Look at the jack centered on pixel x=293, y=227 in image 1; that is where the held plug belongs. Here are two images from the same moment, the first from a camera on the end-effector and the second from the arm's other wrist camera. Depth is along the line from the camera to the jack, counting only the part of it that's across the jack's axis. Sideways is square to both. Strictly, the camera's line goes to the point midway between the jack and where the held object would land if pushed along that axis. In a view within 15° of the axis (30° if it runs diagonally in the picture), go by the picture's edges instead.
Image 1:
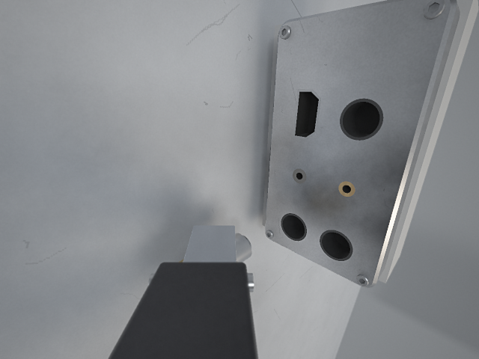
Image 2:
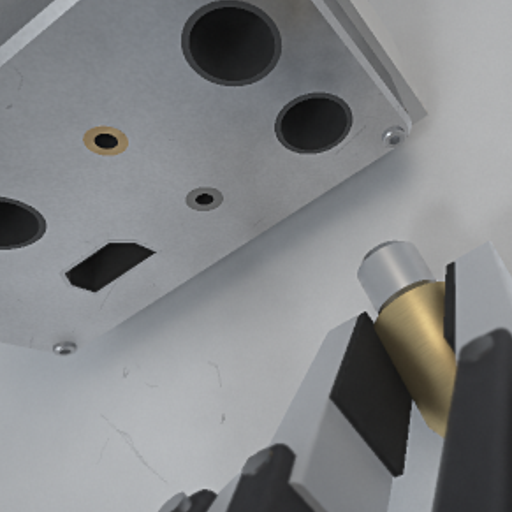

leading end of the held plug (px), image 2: (382, 255)
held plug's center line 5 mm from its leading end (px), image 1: (238, 248)

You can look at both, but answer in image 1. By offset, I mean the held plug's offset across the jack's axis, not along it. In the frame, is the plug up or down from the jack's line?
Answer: It's up from the line in the frame.

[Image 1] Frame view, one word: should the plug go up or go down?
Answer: down
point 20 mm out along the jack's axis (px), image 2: (341, 196)
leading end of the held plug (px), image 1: (245, 243)
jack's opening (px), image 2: (314, 124)
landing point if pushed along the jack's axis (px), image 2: (340, 147)
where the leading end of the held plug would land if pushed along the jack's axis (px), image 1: (279, 221)
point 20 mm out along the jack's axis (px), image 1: (273, 241)
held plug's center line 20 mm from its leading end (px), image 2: (427, 332)

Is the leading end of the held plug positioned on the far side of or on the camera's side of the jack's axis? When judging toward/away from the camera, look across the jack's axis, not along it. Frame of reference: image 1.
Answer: far side

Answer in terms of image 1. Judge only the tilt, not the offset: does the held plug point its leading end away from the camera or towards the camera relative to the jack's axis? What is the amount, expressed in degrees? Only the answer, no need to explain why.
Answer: 8.5° towards

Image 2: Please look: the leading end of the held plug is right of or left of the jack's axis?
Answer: right

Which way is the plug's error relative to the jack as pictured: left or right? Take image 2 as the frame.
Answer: Right
